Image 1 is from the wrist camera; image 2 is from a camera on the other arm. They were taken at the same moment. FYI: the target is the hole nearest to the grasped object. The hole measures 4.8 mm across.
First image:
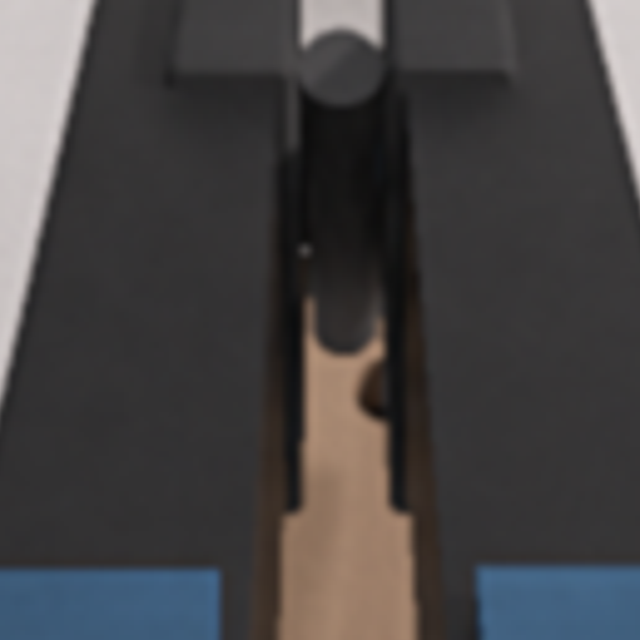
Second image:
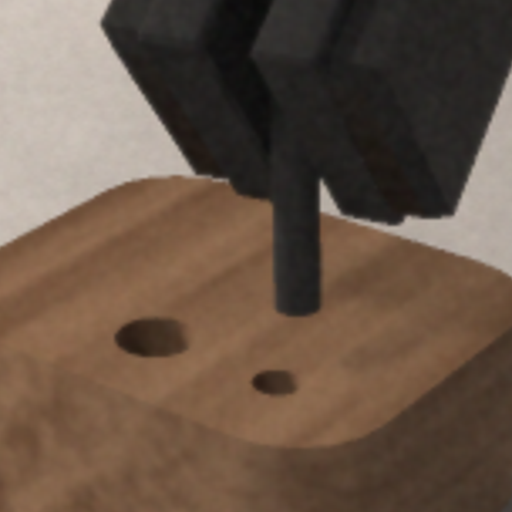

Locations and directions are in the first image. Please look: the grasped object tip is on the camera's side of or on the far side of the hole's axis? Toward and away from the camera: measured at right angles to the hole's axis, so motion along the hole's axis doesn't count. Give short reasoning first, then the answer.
The first image: tip at (344, 325), hole at (388, 390)
The second image: tip at (297, 306), hole at (276, 382)
Let g be the gap along the axis, d the offset away from the first image's camera, and s the offset to the right in the first image
s ≈ -2.5 mm
In the first image it looks 4.2 mm out along the axis: 0.34 g + 0.94 d + 0.02 s = 4.2
In the second image it looks 7.0 mm out along the axis: 0.86 g - 0.46 d + 0.2 s = 7.0
Solving: g = 9.3 mm, d = 1.1 mm
Final answer: far side

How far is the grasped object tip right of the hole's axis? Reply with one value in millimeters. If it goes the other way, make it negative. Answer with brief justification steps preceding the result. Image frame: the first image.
Tip at (344, 325), hole at (388, 390)
Gap along the axis ≈ 9.4 mm
Pushed straight in, it lands at (350, 377)
Its miss has a component of 37.1 px left
Scale that way ≈ 14.99 px/mm
Offset = 37.1 / 14.99 = 2.5 mm
Final answer: -2.5

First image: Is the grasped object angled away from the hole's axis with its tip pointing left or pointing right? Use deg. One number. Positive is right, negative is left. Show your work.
Tip at (344, 325)
30 mm back along its center line: (341, 117)
If it were straight, that would be at (319, 114)
The difference has a component of 21.8 px right
At about 19.05 px/mm, that's 21.8 / 19.05 = 1.1 mm
Its tail end leans asin(1.1 / 30) = 2° that way, so its tip points left
Final answer: -2

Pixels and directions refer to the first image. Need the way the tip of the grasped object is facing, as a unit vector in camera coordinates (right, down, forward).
[0.03, 0.50, 0.87]

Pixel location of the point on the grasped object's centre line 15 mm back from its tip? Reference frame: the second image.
(295, 155)

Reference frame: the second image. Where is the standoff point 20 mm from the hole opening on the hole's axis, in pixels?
(279, 191)

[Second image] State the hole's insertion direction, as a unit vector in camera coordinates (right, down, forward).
[0.03, 0.90, 0.43]

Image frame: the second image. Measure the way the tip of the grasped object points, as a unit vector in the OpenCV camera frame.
[0.06, 0.91, 0.41]

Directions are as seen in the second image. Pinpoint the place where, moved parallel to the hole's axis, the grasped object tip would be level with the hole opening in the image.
(296, 394)
